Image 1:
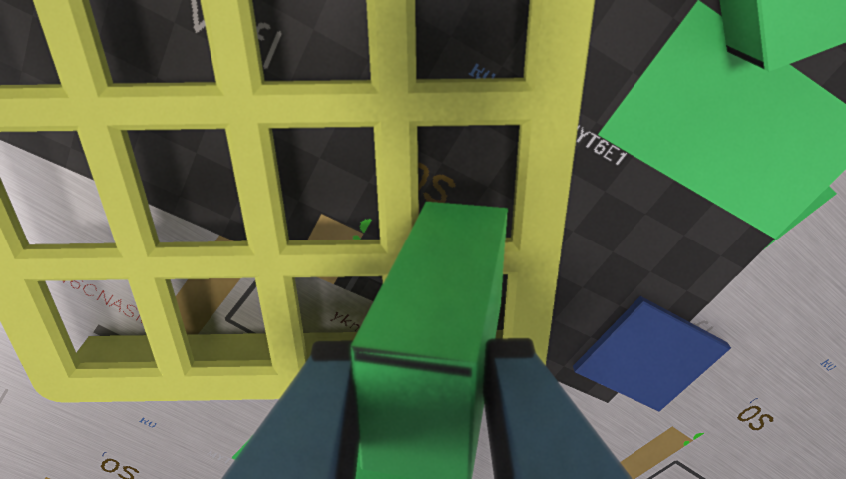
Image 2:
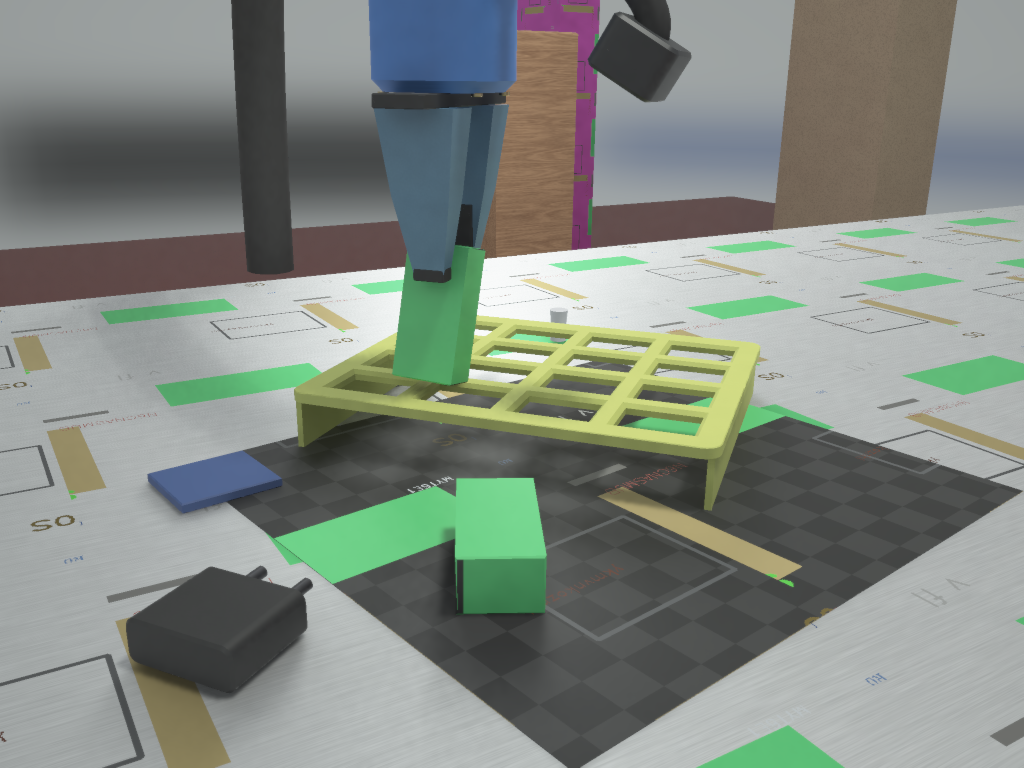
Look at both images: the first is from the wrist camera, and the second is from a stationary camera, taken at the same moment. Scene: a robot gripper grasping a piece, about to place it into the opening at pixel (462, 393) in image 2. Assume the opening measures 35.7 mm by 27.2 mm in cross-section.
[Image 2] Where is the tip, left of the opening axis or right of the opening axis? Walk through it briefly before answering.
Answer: Tip at (430, 379), opening at (462, 393)
Gap along the axis ≈ 4.9 mm
Pushed straight in, it lands at (430, 388)
Its miss has a component of 32.0 px left
Scale that way ≈ 2.1 px/mm
Offset = 32.0 / 2.1 = 15.2 mm
=> left
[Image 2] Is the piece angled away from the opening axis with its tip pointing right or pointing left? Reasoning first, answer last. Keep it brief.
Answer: Tip at (430, 379)
30 mm back along its center line: (438, 316)
If it were straight, that would be at (429, 318)
The difference has a component of 8.8 px right
At about 2.13 px/mm, that's 8.8 / 2.13 = 4.1 mm
Its rear end leans asin(4.1 / 30) = 8° that way, so its tip points left
=> left
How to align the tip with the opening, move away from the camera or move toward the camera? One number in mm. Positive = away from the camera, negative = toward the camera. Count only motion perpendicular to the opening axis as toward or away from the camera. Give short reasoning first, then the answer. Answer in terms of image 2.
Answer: Image 2: tip at (430, 379), opening at (462, 393)
Image 1: tip at (464, 253), opening at (468, 190)
Let g be the gap along the axis, d the offset away from image 2's camera, and s the offset to the right in image 2
s ≈ -15.2 mm
In image 2 it looks 7.0 mm out along the axis: 0.95 g + 0.32 d + 0.01 s = 7.0
In image 1 it looks -4.0 mm across the axis (right is positive): -0.98 d - 0.22 s = -4.0
Solving: g = 5.0 mm, d = 7.5 mm
=> -7.5
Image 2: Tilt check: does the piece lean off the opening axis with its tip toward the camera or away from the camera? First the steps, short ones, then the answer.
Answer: Tip at (430, 379)
30 mm back along its center line: (438, 316)
If it were straight, that would be at (429, 318)
The difference has a component of 2.8 px away from the camera
At about 0.52 px/mm, that's 2.8 / 0.52 = 5.4 mm
Its rear end leans asin(5.4 / 30) = 10° that way, so its tip points toward the camera
=> toward
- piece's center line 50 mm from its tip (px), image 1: (428, 370)
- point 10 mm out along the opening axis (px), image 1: (471, 207)
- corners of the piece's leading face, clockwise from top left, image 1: (429, 202), (504, 209), (498, 300), (429, 293)
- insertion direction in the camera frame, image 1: [-0.01, -0.51, 0.86]
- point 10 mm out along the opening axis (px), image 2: (462, 373)
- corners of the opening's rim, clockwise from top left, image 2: (416, 397), (439, 380), (507, 389), (487, 407)
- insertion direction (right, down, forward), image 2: [-0.01, 0.95, 0.31]
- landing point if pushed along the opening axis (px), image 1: (463, 244)
